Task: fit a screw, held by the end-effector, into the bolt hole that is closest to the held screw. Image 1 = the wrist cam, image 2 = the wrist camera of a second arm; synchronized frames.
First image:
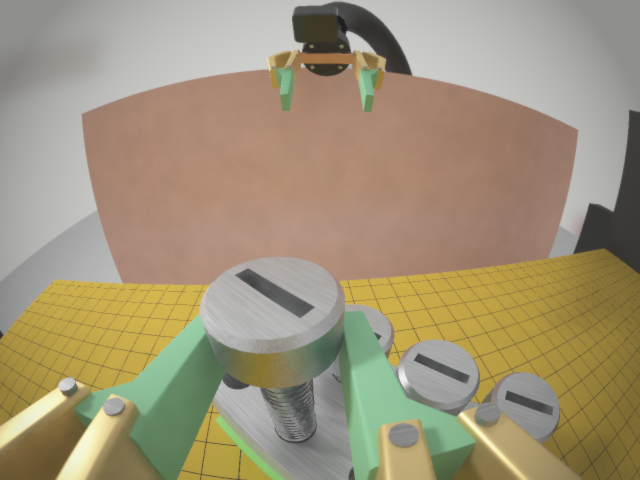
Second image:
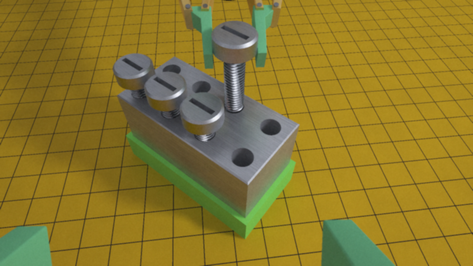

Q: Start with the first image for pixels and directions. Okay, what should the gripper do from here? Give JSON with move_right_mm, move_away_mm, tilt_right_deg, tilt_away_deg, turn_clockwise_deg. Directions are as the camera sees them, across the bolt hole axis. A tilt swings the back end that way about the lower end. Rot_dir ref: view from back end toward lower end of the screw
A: {"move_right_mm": 0.0, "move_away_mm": 0.2, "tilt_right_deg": 0, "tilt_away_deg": 0, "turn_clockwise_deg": 0}
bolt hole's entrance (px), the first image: x=295, y=424
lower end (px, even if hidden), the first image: x=295, y=424
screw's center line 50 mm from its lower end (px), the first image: x=283, y=368
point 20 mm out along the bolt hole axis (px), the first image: x=291, y=408
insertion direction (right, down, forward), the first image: [0.00, 0.90, 0.44]
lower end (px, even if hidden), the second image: x=234, y=105
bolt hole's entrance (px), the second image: x=234, y=106
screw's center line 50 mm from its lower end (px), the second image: x=234, y=66
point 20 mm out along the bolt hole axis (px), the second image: x=234, y=91
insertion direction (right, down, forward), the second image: [-0.01, 0.63, 0.78]
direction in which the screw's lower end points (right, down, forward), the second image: [-0.02, 0.62, 0.78]
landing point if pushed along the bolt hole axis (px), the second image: x=233, y=105
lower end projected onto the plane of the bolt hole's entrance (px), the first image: x=295, y=425
